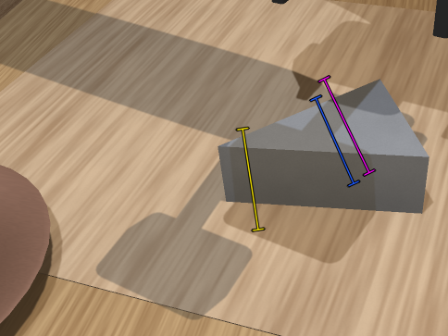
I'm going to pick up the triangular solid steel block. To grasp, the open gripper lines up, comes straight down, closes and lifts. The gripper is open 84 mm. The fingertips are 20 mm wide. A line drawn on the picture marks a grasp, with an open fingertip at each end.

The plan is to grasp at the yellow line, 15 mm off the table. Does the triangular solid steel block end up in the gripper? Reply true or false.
false
